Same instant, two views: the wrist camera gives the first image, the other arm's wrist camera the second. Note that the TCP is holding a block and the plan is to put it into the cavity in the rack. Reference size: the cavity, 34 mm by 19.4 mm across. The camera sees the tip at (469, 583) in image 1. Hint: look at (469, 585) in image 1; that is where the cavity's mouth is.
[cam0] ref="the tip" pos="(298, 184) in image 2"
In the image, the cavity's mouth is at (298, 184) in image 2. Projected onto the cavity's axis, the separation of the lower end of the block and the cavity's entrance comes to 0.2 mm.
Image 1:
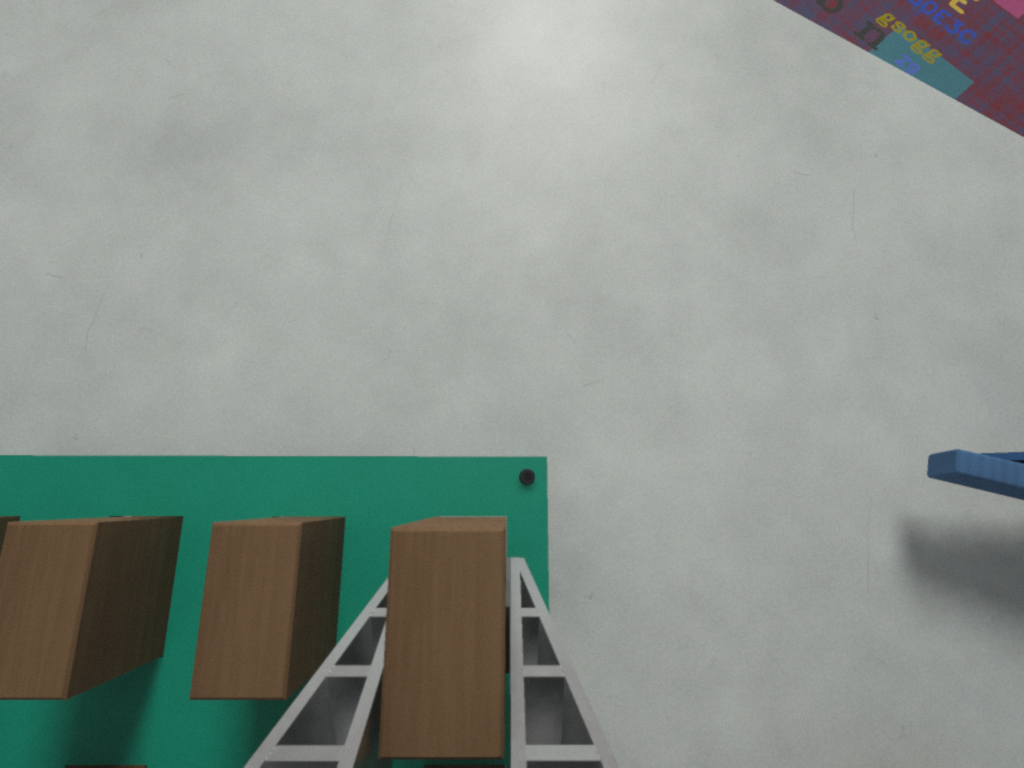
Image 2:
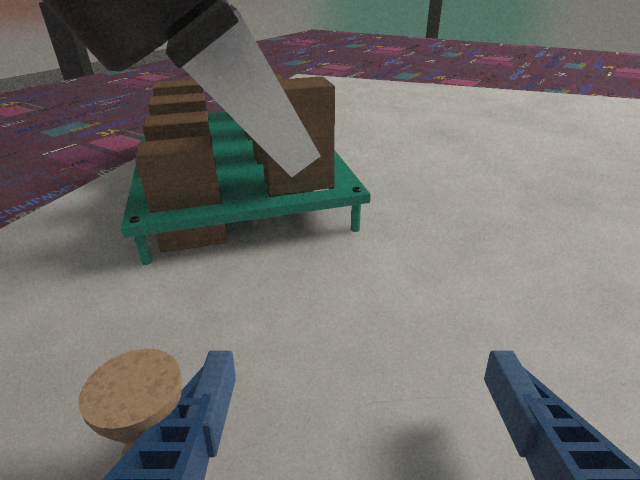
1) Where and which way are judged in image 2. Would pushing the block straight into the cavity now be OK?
Yes. It's lined up and straight, so push it straight in.
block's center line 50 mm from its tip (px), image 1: (445, 636)
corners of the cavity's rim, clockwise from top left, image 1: (433, 516), (507, 516), (506, 657), (428, 657)
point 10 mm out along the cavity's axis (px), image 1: (465, 592)
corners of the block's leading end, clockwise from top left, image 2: (265, 181), (323, 174), (332, 187), (271, 196)
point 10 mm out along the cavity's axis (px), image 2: (297, 167)
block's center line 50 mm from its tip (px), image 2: (294, 86)
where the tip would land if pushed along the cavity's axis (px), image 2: (298, 184)
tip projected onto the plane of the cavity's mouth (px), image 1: (469, 583)
